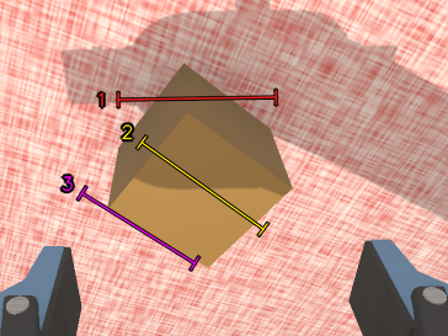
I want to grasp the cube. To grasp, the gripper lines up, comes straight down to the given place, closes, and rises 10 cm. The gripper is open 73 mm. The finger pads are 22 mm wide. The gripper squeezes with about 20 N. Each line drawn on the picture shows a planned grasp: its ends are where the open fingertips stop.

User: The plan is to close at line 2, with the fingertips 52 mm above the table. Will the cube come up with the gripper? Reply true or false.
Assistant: true
